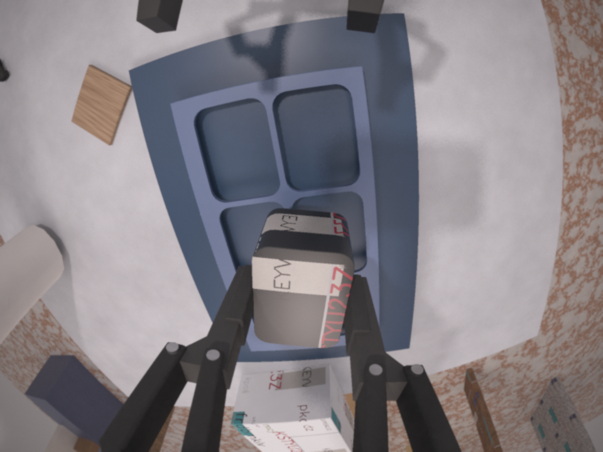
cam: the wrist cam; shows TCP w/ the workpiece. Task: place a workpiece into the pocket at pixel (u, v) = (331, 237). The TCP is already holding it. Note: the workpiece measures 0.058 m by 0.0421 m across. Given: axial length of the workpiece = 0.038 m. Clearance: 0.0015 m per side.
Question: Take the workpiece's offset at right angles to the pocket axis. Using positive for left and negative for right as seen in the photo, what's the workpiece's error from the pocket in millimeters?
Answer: +16.4 mm
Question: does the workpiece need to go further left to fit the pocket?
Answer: no
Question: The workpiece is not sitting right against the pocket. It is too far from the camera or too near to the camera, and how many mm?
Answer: Too near to the camera, by 5.7 mm.
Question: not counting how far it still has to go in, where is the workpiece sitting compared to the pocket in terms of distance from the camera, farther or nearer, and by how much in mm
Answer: nearer, 5.7 mm
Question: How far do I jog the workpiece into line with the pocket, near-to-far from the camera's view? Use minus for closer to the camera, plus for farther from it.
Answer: +5.7 mm
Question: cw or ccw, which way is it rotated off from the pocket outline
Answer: cw
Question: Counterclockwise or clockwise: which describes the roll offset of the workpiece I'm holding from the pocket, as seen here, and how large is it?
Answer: Clockwise, 13.2°.
